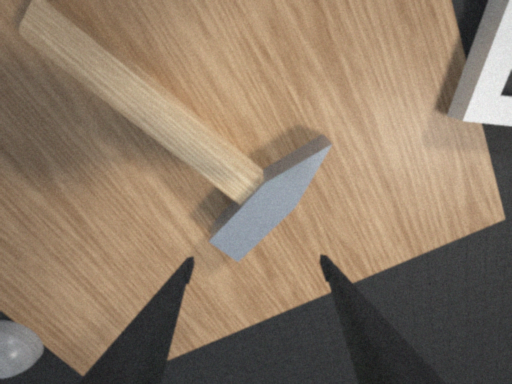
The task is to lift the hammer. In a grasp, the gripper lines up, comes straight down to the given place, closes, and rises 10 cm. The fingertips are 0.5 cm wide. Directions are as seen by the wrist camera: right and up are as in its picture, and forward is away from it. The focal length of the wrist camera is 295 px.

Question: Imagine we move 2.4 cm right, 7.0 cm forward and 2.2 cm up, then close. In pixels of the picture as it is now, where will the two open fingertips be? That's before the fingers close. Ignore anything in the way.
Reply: (247, 207) and (332, 206)

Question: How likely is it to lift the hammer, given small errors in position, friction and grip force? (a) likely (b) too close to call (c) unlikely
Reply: c

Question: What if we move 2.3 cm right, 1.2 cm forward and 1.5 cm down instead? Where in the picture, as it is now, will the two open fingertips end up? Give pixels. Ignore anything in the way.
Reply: (241, 283) and (357, 281)

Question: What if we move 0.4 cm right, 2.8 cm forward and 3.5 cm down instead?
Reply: (211, 308) and (316, 306)

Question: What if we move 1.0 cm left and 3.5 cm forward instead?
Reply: (189, 247) and (291, 245)

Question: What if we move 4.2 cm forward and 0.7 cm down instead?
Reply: (208, 256) and (305, 254)
